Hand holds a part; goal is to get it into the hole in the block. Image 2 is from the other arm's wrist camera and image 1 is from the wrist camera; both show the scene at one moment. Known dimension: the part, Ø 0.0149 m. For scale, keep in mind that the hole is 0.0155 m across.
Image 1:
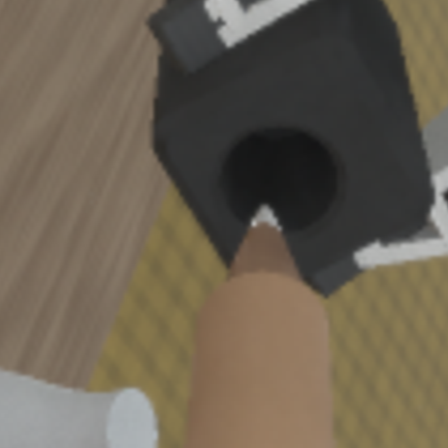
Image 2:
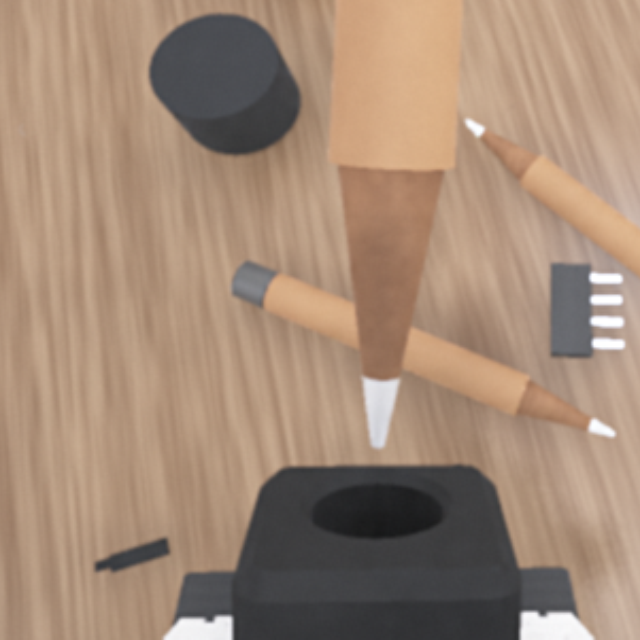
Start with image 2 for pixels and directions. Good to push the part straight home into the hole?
Not yet. Tilt the part's back end 2° left, pivoting on its leading end. Move the part 2.2 mm closer to the camera. Then guide it straight in.
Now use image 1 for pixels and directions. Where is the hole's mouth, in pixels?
x=279, y=184
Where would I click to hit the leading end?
x=264, y=211
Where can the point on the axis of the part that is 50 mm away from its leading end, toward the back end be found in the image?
x=260, y=404
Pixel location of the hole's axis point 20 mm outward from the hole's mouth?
x=282, y=254
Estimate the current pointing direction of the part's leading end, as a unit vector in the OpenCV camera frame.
[-0.01, -0.38, 0.92]
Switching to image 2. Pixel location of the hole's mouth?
x=377, y=501
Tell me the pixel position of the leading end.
x=377, y=445
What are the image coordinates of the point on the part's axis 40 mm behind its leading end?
x=394, y=109
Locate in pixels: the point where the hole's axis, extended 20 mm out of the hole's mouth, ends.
x=378, y=331
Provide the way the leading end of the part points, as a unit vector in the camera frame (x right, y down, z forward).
[-0.05, 1.00, 0.01]
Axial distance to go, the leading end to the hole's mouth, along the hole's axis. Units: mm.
5.8 mm
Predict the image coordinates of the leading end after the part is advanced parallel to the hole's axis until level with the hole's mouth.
x=377, y=493
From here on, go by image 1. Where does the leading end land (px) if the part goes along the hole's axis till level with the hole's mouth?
x=264, y=192
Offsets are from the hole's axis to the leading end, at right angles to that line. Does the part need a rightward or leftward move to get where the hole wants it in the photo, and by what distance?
Rightward, 2.0 mm
